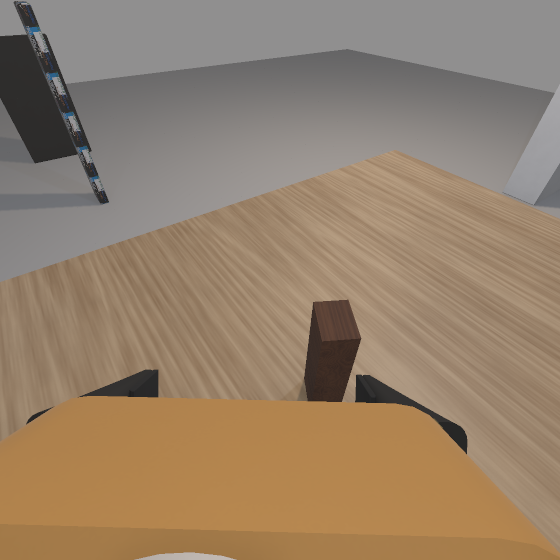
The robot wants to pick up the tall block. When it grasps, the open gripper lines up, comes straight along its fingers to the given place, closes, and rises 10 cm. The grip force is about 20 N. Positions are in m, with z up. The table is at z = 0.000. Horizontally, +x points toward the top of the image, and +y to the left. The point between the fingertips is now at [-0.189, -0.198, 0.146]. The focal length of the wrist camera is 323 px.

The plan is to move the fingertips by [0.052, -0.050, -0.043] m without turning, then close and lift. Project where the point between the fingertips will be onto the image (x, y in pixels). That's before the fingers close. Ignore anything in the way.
[341, 345]

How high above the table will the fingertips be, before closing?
0.103 m

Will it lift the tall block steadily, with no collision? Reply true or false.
false

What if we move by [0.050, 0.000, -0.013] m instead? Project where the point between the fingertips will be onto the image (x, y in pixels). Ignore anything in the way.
[262, 318]

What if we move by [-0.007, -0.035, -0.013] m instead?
[336, 417]
